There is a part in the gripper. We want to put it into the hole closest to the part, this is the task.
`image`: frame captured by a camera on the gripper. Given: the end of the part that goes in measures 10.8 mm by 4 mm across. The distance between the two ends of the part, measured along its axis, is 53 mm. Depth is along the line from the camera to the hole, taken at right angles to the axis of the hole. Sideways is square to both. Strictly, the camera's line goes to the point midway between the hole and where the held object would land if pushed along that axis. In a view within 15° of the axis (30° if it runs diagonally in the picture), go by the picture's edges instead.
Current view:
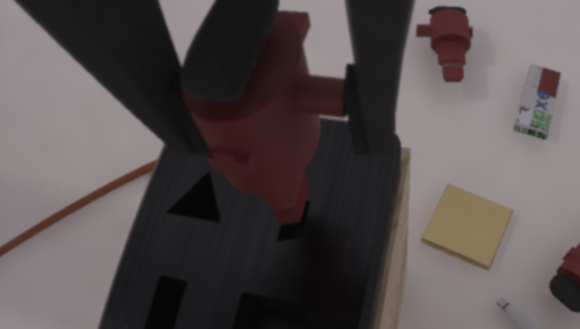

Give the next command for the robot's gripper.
Shift the part 1.5 mm left and 1.2 mm away from the camera. Then push it straight in.
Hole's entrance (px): [294, 217]
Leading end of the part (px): [296, 203]
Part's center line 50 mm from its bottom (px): [229, 27]
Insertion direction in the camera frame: [-0.02, 0.49, 0.87]
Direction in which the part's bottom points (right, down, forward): [0.00, 0.50, 0.86]
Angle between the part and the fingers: 0.0 degrees
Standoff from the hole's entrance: 7.7 mm
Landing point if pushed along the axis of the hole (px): [302, 219]
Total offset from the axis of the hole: 1.9 mm
